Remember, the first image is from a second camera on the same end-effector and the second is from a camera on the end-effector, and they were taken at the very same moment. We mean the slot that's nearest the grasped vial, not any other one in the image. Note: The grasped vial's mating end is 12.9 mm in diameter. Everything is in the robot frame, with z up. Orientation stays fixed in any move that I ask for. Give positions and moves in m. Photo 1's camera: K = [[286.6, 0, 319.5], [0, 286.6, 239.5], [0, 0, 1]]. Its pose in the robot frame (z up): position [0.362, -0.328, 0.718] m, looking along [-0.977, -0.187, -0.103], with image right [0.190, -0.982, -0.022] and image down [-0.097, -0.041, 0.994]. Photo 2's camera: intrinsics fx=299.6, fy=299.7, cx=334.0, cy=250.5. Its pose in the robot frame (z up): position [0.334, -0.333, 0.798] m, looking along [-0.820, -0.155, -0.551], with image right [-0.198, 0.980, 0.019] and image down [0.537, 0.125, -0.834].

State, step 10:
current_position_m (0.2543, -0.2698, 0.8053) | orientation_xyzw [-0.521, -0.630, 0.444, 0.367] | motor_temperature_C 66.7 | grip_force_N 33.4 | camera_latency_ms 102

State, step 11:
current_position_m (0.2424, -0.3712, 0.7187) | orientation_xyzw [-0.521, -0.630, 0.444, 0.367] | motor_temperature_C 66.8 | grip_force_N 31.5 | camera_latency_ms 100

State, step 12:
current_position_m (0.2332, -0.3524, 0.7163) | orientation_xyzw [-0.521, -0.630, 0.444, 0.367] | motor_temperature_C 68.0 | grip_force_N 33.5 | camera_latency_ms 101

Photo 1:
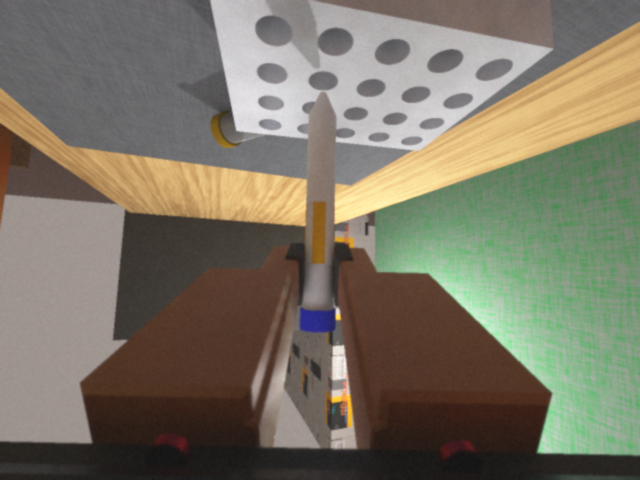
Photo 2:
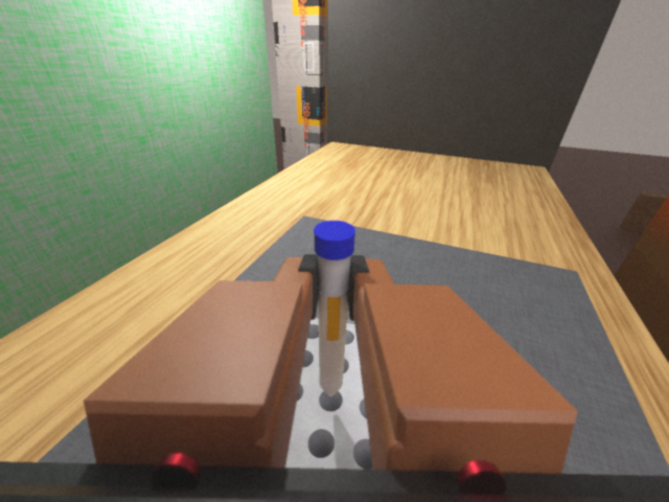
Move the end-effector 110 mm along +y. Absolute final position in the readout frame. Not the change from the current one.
(0.2332, -0.2424, 0.7163)
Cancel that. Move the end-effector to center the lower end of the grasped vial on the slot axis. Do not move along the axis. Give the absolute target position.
(0.2332, -0.3523, 0.7163)
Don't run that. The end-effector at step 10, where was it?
(0.2543, -0.2698, 0.8053)
